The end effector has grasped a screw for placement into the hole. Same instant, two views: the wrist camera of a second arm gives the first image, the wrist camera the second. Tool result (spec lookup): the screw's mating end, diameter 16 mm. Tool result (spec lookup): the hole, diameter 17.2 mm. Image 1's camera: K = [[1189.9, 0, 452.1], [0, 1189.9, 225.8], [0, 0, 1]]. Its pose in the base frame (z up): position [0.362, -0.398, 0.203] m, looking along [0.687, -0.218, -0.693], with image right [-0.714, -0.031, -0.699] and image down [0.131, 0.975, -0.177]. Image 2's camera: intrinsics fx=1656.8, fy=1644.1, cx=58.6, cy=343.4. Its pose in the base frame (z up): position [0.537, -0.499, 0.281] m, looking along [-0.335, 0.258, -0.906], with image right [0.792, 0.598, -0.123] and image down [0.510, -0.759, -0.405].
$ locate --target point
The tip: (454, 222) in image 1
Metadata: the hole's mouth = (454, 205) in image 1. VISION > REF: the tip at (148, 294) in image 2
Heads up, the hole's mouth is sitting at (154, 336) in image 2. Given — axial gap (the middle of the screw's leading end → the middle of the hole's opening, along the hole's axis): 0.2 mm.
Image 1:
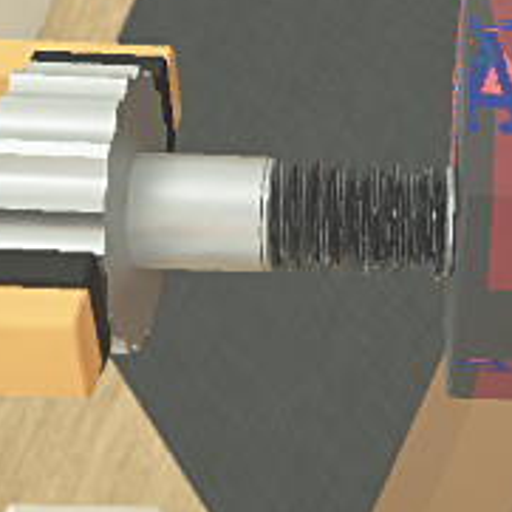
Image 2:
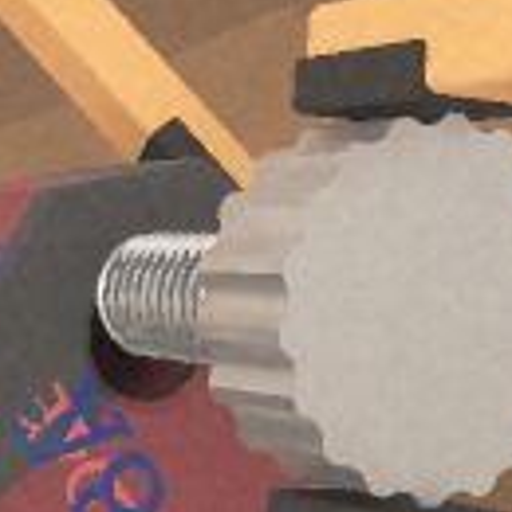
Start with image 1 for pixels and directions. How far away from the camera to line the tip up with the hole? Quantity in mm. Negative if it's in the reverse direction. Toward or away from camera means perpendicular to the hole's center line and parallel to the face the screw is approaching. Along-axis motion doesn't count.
5.1
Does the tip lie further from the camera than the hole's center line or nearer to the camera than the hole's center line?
nearer
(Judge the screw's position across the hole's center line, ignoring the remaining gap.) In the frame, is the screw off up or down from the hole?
down
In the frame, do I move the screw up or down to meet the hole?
up
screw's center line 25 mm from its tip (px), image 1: (269, 215)
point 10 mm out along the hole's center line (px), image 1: (383, 203)
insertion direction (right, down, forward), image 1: [1.00, 0.04, 0.03]
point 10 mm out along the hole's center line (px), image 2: (195, 340)
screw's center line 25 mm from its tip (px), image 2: (258, 300)
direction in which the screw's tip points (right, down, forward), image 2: [-0.45, -0.06, 0.89]
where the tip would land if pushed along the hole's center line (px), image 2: (147, 294)
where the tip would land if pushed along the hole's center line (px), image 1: (455, 222)
